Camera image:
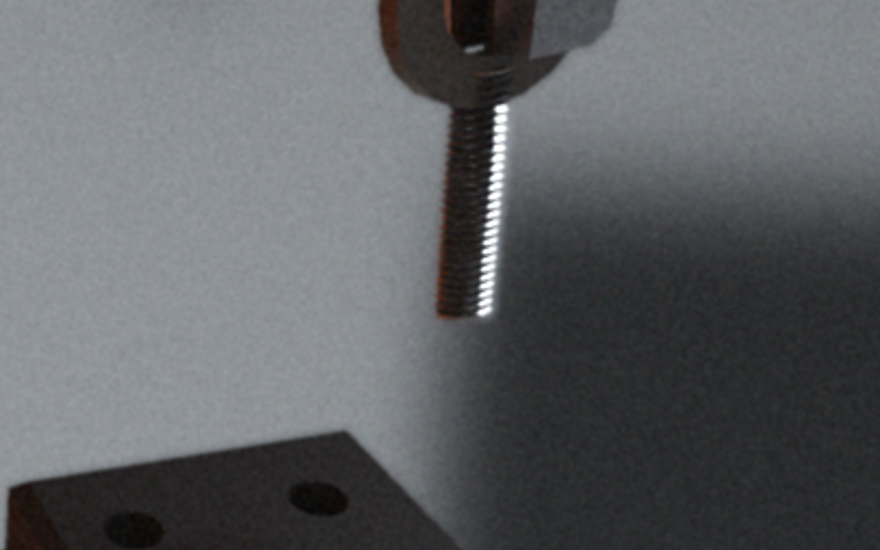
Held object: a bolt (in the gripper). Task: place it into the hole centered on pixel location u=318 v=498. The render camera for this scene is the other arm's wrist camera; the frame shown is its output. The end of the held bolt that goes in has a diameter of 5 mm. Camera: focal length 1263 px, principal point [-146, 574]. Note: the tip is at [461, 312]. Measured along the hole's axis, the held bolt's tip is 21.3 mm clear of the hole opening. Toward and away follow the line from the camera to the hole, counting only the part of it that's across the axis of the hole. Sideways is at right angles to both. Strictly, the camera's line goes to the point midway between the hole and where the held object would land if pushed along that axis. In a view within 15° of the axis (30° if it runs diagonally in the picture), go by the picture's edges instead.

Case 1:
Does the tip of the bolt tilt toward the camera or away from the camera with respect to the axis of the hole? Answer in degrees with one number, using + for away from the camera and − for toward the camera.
-6
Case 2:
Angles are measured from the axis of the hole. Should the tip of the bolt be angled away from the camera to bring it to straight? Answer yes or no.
yes
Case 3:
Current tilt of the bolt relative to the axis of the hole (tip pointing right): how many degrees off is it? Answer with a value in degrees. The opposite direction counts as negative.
10
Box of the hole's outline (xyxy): [287, 481, 349, 516]
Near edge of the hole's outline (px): [312, 515]
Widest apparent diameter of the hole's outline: 63 px
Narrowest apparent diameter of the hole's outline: 34 px
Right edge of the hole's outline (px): [349, 505]
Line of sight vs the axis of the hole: 56 degrees
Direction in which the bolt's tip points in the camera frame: [0.16, 0.86, 0.49]
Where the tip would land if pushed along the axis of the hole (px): [405, 500]
